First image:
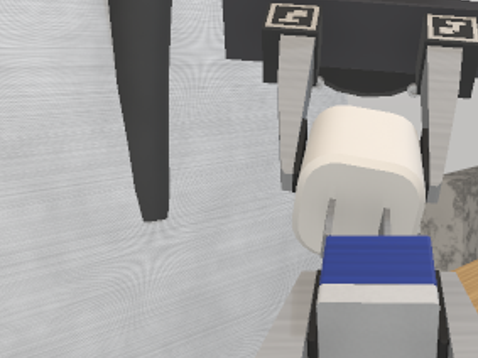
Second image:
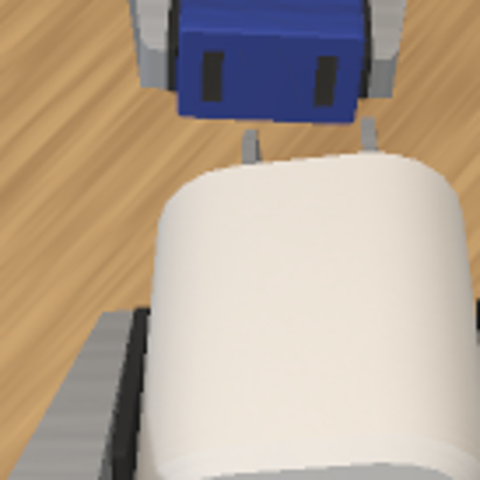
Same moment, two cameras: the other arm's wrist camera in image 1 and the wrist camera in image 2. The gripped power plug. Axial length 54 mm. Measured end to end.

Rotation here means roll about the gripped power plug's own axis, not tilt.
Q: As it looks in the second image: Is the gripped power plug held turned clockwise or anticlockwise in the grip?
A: anticlockwise
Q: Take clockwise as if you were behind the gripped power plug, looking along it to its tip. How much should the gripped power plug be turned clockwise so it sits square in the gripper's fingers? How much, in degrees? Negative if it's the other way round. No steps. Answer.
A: +6
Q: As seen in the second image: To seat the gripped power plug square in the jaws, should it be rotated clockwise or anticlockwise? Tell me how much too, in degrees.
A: 6° clockwise
